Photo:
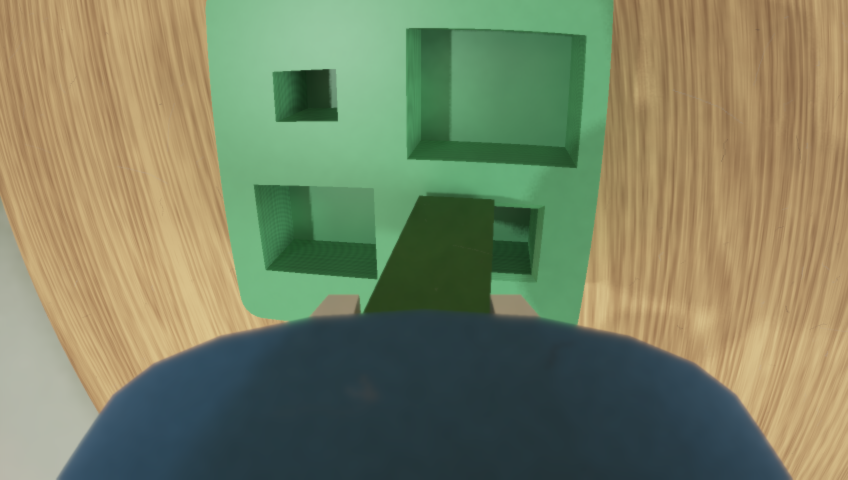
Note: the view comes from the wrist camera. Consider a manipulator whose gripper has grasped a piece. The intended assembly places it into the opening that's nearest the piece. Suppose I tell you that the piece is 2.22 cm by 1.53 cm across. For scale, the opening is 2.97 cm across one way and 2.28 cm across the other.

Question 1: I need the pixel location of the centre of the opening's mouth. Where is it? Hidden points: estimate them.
(487, 242)
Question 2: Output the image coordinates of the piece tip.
(456, 220)
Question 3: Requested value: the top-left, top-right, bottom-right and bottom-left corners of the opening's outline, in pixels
(441, 205), (538, 210), (531, 277), (440, 271)
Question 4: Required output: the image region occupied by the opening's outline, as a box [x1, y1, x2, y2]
[440, 205, 538, 277]
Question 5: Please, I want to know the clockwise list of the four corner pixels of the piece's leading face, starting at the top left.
(422, 197), (491, 200), (489, 243), (422, 239)
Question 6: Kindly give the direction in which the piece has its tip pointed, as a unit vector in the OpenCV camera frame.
[0.14, -0.40, 0.90]
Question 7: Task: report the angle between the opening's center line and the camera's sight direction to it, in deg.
24
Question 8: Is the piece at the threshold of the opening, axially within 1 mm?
no
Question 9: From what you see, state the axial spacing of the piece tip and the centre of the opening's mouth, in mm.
3
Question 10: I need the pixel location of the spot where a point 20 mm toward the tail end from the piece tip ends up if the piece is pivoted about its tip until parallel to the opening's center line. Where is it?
(449, 248)
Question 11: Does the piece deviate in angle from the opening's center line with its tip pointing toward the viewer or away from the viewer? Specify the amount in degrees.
0°
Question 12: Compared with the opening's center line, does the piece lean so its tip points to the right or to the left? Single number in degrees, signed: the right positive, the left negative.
0
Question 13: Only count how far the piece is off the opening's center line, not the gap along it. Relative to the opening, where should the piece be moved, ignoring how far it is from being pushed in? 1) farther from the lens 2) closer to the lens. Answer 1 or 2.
1
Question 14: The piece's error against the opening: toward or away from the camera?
Toward
